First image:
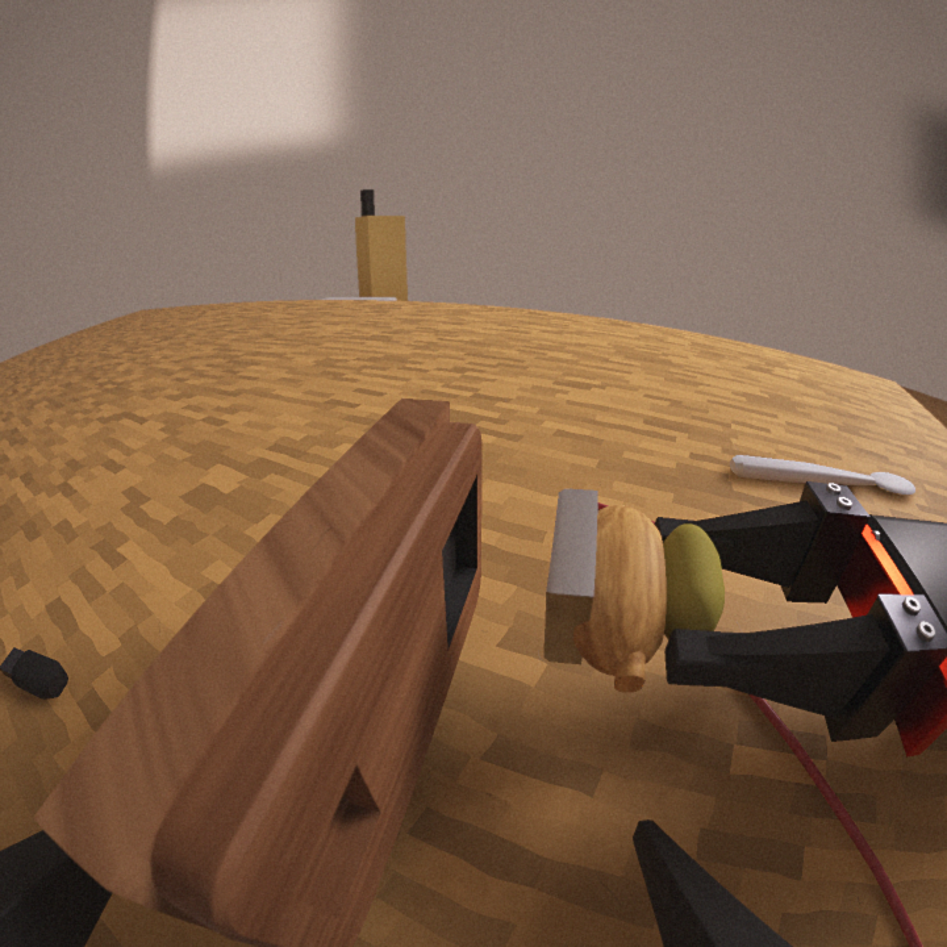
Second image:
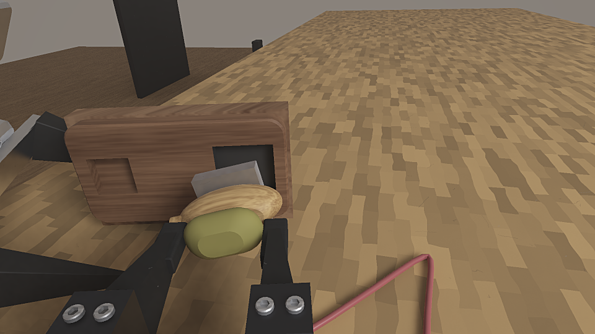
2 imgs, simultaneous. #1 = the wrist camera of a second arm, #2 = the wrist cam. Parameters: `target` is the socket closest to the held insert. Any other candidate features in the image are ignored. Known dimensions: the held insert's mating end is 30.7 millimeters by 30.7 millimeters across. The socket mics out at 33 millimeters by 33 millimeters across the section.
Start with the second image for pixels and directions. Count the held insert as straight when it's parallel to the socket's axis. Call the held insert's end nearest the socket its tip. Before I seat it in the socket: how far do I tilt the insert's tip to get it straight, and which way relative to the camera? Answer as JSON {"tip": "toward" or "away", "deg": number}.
{"tip": "toward", "deg": 3}
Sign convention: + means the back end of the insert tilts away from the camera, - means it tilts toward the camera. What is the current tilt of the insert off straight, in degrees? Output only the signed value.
-3
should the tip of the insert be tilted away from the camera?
no
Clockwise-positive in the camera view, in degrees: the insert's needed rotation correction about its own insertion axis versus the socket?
12°
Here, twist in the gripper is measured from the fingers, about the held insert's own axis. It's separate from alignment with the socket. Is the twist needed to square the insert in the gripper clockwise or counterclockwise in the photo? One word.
clockwise
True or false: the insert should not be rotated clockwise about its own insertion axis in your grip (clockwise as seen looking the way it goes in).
False
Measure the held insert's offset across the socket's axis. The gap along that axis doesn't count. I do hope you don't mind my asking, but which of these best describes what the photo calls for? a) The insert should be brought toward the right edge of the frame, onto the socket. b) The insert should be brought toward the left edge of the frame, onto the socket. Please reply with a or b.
a
